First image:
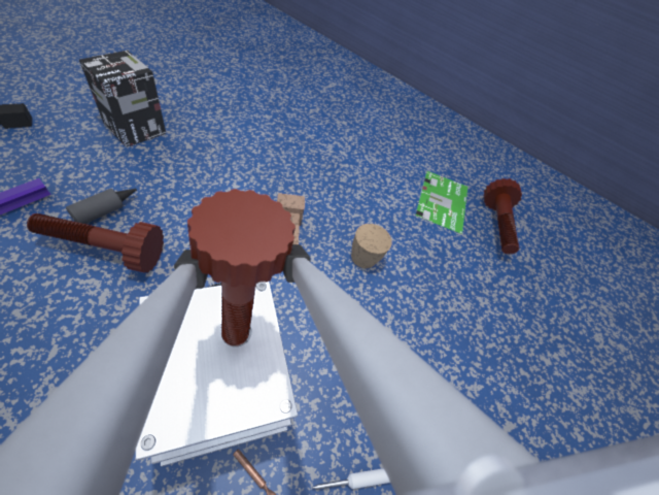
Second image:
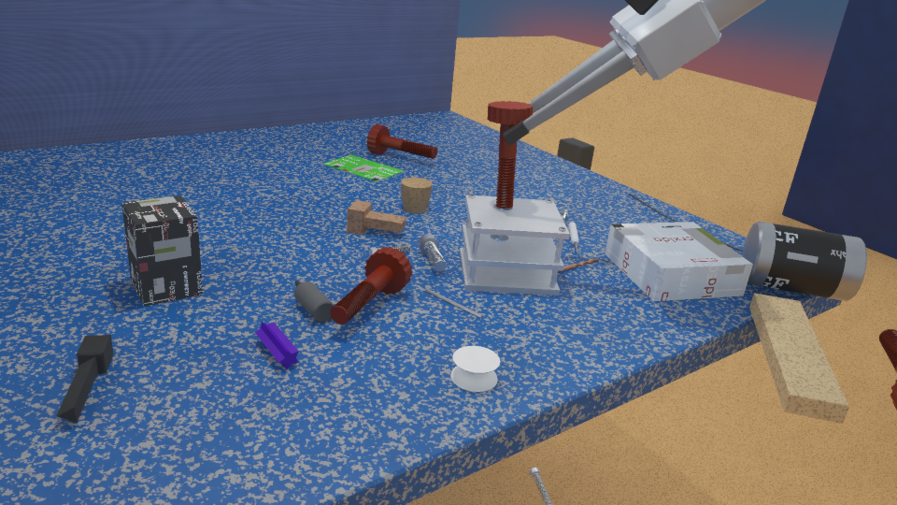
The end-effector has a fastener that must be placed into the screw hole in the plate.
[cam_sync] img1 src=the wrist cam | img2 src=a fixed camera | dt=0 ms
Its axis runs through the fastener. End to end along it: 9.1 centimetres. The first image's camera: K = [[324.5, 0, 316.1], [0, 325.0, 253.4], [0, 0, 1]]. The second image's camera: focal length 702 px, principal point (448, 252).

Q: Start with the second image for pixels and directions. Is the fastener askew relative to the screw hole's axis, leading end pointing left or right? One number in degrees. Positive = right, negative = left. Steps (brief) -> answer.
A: Leading end at (504, 206)
50 mm back along its center line: (507, 151)
If it were straight, that would be at (511, 153)
The difference has a component of 3.8 px left
At about 1.15 px/mm, that's 3.8 / 1.15 = 3.3 mm
Its rear end leans asin(3.3 / 50) = 4° that way, so its leading end points right
Final answer: 4
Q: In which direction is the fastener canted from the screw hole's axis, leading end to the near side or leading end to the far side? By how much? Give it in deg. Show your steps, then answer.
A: If it were straight, the fastener would be seen about 69° from end-on
It's seen about 72° from end-on
Its rear end leans 72 - 69 = 3° to the far side, so its leading end points to the near side
Final answer: 3° to the near side
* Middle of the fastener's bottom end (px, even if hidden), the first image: (235, 333)
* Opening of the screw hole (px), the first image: (236, 332)
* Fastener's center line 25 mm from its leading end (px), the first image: (237, 312)
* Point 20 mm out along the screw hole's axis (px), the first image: (235, 317)
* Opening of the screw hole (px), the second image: (503, 206)
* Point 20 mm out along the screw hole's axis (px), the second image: (505, 185)
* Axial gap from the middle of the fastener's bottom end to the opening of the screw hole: 0.8 mm
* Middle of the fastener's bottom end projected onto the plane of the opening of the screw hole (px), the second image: (504, 207)
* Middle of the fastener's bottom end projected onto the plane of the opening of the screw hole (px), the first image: (235, 334)
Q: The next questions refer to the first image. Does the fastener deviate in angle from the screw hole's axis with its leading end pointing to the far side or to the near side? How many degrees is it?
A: 4° to the near side
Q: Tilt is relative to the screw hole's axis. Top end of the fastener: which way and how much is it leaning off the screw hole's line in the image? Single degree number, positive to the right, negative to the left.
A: 3°
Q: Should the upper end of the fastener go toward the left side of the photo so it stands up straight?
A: Yes
